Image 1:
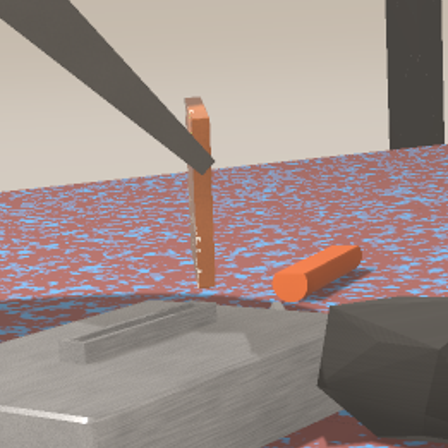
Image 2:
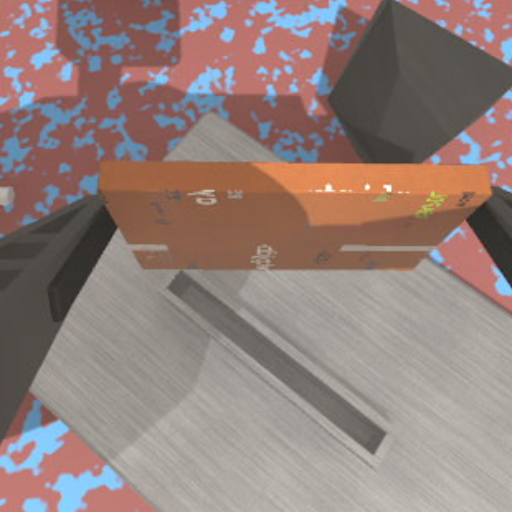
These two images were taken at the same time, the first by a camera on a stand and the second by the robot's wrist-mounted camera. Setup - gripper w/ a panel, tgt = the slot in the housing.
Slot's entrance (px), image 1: [141, 320]
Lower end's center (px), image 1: [202, 266]
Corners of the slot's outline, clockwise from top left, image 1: [68, 339], [192, 302], [207, 303], [83, 341]
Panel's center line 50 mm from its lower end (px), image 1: [196, 109]
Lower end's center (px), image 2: [277, 259]
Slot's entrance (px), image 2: [271, 356]
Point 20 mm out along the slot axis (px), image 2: [270, 347]
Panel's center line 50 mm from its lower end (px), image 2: [295, 179]
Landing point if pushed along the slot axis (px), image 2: [277, 275]
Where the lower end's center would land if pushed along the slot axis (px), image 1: [205, 317]
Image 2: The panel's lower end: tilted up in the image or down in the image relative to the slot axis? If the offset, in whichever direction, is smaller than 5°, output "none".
none
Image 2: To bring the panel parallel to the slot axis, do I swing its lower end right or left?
Right
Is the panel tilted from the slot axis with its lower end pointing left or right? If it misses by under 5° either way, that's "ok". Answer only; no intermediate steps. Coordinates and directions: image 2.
ok
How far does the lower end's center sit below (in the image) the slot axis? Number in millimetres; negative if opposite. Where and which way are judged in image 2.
-20.8
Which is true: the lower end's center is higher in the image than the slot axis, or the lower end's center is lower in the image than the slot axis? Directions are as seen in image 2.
Higher
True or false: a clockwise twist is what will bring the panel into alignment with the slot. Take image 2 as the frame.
True
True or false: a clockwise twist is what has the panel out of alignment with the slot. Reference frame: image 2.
False
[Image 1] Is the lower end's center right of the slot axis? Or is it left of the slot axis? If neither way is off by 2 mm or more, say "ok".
Right
